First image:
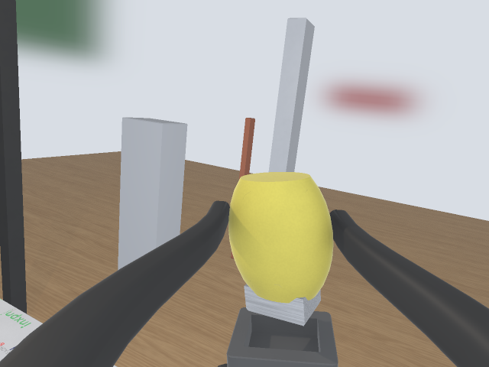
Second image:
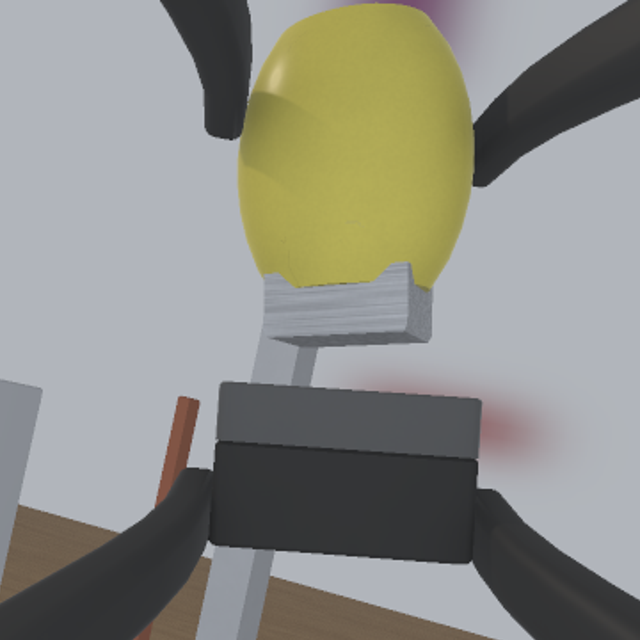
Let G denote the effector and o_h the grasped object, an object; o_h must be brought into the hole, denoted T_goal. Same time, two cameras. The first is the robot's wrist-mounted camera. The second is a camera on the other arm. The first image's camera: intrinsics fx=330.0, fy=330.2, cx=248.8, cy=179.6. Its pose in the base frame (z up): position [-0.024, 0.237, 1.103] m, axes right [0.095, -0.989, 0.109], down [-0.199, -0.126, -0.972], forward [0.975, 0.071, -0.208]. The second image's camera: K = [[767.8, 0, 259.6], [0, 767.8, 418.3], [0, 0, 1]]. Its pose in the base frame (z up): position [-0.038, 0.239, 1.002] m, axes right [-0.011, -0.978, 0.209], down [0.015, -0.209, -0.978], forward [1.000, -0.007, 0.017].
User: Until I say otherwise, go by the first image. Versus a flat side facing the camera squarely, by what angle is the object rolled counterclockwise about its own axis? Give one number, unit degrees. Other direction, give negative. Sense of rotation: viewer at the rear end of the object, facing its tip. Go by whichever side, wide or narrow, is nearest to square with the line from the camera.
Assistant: -28.2

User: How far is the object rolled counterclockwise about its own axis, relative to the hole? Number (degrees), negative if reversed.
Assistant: -23.3

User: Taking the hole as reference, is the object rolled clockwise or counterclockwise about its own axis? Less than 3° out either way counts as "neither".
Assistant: clockwise

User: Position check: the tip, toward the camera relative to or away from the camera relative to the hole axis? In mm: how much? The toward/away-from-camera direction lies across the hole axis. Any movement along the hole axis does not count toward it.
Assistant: away, 2.0 mm

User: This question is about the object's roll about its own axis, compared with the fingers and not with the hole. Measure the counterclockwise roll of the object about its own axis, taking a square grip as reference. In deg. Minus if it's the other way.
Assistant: -29.2
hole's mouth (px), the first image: (282, 331)
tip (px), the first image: (283, 307)
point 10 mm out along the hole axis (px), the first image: (282, 310)
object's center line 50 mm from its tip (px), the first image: (275, 193)
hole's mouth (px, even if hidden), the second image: (343, 395)
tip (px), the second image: (349, 340)
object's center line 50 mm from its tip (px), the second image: (351, 74)
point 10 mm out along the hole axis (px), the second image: (347, 341)
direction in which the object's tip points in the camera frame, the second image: [-0.01, 1.00, -0.02]
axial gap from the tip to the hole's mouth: 10.4 mm
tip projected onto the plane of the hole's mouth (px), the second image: (345, 396)
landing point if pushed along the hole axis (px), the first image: (284, 328)
